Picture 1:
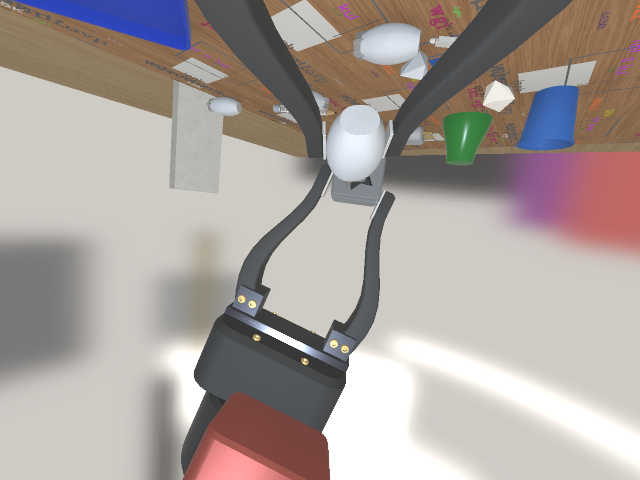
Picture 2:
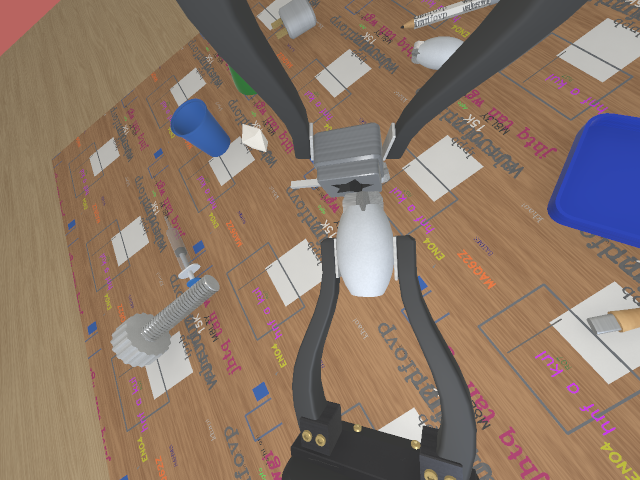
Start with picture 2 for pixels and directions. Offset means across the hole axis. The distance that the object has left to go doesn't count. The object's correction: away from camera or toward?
Away from the camera.
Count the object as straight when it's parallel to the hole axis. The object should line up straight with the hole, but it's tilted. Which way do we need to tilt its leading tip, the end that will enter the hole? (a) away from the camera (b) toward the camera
a
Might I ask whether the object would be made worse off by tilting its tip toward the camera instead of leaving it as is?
Yes
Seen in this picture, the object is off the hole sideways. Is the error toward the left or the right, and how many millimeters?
Toward the right, 5 mm
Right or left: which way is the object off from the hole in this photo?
It's off to the right.
